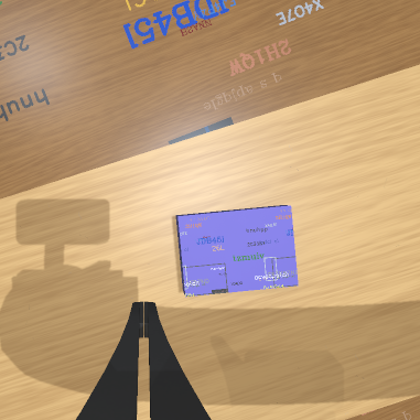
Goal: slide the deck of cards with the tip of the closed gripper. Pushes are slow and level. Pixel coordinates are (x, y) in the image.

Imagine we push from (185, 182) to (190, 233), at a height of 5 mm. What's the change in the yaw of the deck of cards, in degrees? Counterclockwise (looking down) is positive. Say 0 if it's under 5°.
17
